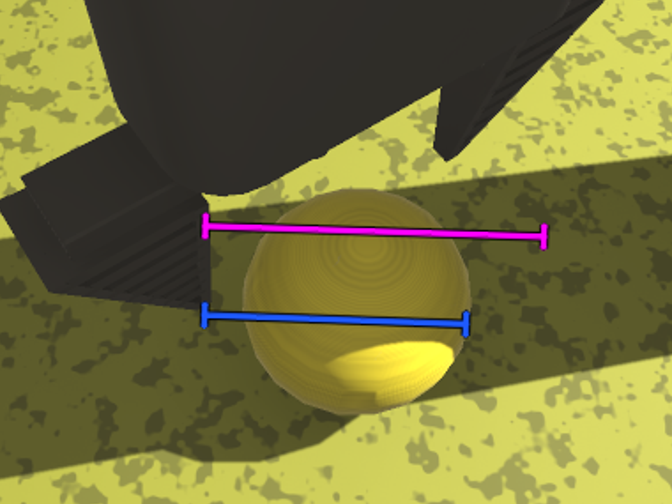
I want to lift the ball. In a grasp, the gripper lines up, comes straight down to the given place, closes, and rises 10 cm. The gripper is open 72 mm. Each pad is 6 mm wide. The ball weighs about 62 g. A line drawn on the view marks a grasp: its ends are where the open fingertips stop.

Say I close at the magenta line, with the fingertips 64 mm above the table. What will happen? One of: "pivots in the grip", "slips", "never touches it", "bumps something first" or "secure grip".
never touches it
